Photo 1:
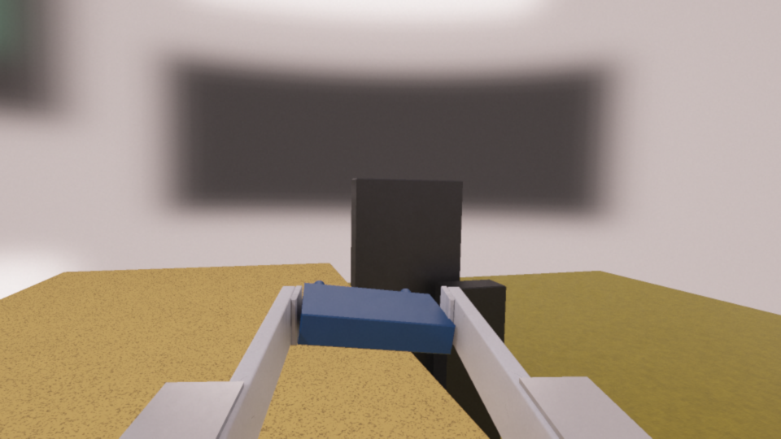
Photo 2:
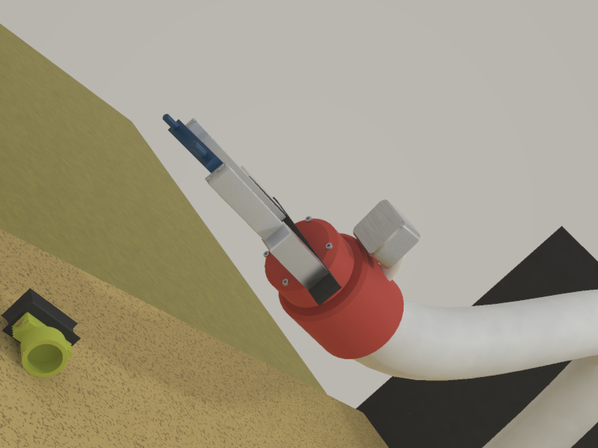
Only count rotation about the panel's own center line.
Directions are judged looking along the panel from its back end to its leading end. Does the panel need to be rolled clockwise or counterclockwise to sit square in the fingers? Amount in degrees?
7° counterclockwise
